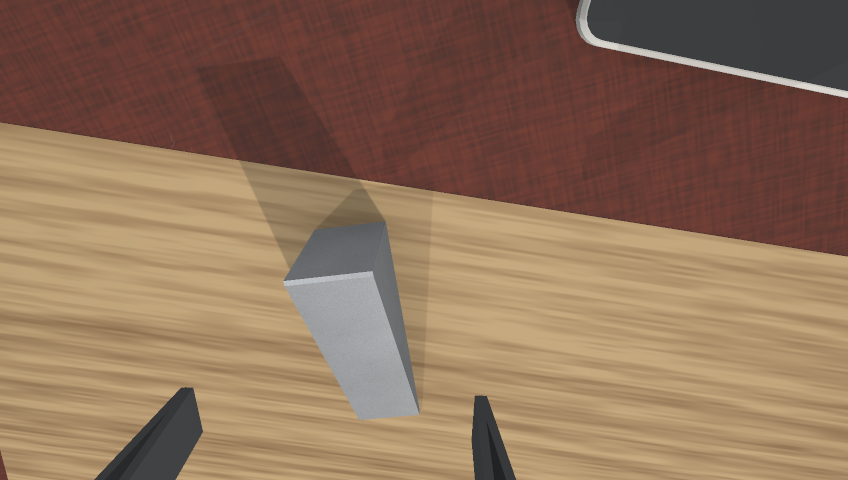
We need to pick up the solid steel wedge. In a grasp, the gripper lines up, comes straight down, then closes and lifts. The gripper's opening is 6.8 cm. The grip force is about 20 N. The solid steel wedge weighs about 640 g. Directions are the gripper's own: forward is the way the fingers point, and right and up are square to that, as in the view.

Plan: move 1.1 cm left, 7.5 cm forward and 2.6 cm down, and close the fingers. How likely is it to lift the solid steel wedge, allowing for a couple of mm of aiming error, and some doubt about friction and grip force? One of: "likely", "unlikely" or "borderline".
likely

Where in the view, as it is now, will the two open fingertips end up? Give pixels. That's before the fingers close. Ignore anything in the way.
(266, 326) and (430, 330)
